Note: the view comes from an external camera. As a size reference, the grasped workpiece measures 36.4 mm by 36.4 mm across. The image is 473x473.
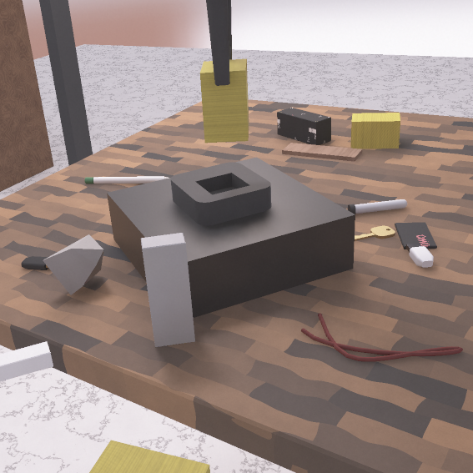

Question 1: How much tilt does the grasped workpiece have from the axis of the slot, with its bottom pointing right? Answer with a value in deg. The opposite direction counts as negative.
-0.3

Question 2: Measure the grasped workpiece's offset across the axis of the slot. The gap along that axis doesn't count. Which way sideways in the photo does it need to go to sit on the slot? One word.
left

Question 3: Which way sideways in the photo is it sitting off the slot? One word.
right

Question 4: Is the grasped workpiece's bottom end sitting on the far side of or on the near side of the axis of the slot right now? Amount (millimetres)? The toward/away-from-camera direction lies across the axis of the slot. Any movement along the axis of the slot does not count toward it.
Hard to tell from this view: somewhere between 13.0 mm to the near side and 2.0 mm to the near side. I'd look again from closer, or from another side.

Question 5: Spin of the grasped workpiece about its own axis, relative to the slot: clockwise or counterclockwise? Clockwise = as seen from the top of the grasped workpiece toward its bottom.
Clockwise

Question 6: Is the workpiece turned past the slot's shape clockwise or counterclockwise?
clockwise

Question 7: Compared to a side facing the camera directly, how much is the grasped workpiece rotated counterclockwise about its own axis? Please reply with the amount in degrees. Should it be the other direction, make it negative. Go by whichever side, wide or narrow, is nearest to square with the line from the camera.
-3.8

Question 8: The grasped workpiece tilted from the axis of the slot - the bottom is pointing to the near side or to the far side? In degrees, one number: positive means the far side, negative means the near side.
2.2

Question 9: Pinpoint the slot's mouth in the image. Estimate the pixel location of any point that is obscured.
[222, 183]

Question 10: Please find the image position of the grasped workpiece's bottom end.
[227, 134]

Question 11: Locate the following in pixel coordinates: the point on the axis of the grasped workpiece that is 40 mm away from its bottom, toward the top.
[225, 88]

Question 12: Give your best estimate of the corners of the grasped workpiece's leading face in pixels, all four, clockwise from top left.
[208, 128], [249, 126], [248, 141], [204, 142]

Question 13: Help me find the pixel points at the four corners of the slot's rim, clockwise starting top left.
[195, 181], [231, 172], [250, 185], [212, 194]

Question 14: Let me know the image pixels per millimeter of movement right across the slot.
1.1

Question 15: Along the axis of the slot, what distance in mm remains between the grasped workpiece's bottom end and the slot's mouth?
46.8 mm

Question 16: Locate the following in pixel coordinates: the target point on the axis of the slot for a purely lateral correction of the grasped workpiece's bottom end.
[219, 133]

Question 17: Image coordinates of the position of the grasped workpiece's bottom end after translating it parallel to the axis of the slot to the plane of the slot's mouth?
[230, 184]
